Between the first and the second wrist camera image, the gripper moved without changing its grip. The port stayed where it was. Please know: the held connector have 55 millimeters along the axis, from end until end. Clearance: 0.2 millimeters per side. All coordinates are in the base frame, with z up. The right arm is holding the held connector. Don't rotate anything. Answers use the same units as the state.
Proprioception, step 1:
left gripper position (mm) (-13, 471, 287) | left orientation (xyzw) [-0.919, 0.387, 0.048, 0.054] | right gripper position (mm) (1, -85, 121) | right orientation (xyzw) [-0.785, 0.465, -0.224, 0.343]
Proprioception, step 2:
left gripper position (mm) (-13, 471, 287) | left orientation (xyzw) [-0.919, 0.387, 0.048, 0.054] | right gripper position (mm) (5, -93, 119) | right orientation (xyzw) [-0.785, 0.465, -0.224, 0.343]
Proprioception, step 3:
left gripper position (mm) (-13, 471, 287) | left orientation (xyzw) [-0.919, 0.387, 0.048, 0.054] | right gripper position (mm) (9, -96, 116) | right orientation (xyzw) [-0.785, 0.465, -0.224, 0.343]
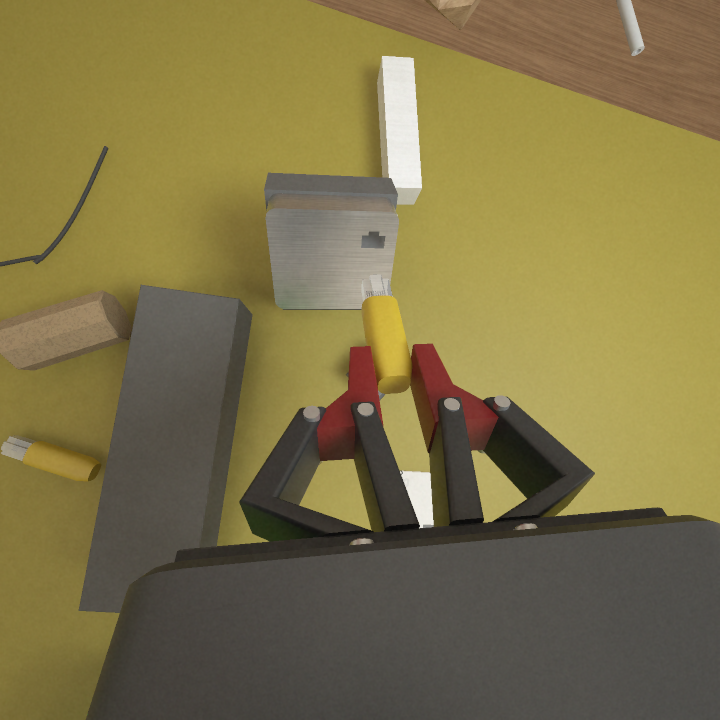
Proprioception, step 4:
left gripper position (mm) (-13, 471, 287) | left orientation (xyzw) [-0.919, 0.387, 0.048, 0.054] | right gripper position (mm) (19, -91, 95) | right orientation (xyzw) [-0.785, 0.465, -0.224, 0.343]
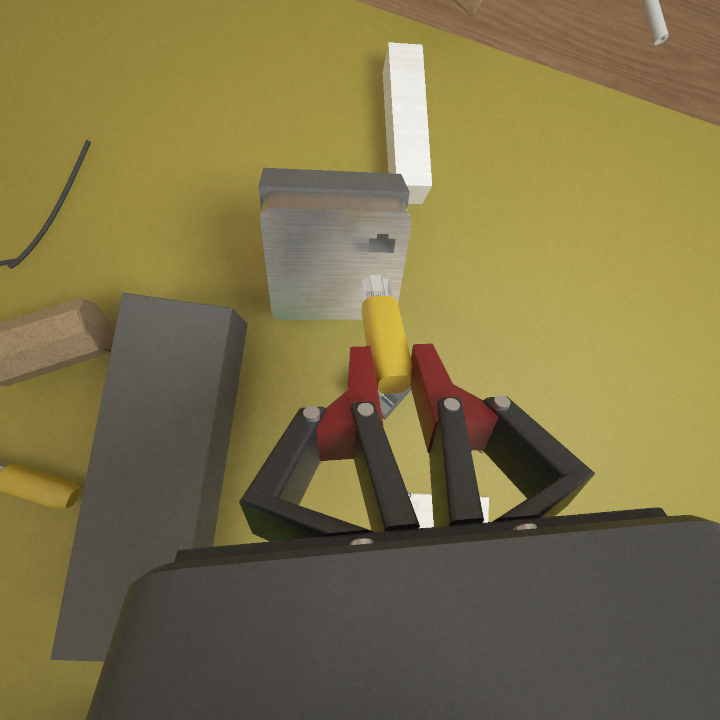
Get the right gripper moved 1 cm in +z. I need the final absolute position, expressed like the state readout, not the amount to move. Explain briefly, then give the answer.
Now at (19, -91, 95)
Move by (0, 0, 10)
x: 19 + 0 = 19
y: -91 + 0 = -91
z: 95 + 10 = 105
So: (19, -91, 105)
